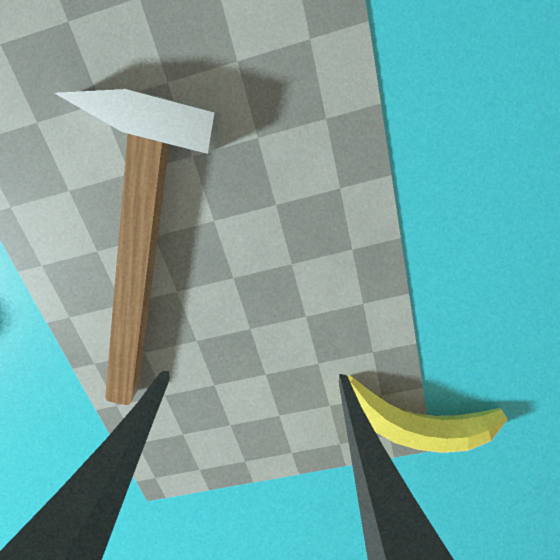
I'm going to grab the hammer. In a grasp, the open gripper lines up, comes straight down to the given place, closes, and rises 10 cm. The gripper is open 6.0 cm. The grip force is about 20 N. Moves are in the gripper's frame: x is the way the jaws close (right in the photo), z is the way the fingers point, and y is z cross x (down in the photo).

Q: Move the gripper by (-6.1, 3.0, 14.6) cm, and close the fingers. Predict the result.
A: A finger hits the hammer on the way in.

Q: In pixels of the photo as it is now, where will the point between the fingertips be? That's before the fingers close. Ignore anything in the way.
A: (186, 284)

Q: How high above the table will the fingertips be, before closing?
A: 1.0 cm
